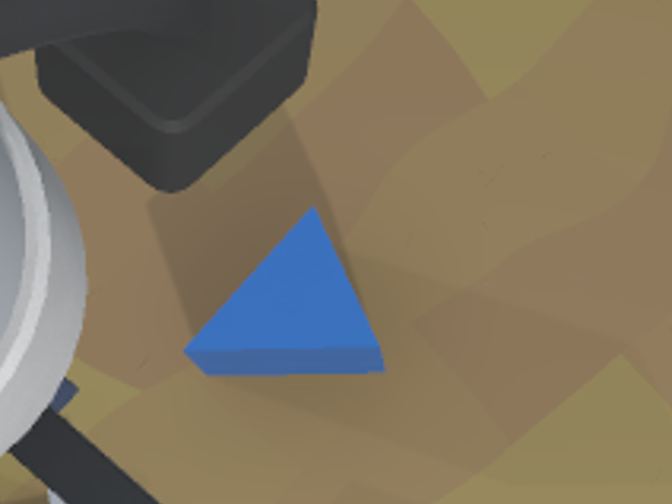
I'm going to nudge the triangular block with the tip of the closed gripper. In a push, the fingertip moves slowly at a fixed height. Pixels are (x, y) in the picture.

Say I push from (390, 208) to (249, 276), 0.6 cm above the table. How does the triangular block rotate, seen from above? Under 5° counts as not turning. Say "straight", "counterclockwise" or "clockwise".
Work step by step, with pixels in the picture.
In the picture, it goes mostly left.
The center of mass is at (299, 316). Projected to the push's height, it's at (304, 326).
The push's line passes above the center of mass.
Pushing left, above the center of mass, turns it counterclockwise.
Answer: counterclockwise
